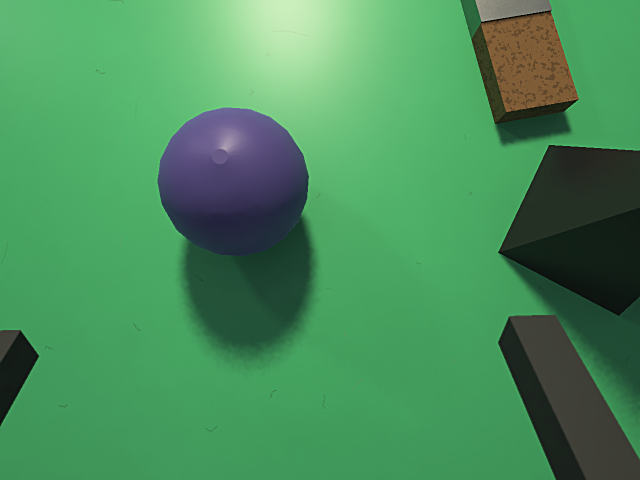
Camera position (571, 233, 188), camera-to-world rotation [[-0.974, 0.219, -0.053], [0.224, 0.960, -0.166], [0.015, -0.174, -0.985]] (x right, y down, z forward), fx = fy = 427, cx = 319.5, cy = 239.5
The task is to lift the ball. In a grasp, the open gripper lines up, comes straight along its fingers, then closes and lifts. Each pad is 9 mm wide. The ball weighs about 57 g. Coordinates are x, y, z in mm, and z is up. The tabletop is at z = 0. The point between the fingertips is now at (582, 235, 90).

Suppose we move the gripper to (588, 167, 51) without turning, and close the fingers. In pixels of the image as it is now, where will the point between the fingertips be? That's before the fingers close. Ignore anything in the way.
(222, 133)

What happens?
It slips out of the fingers as they lift.
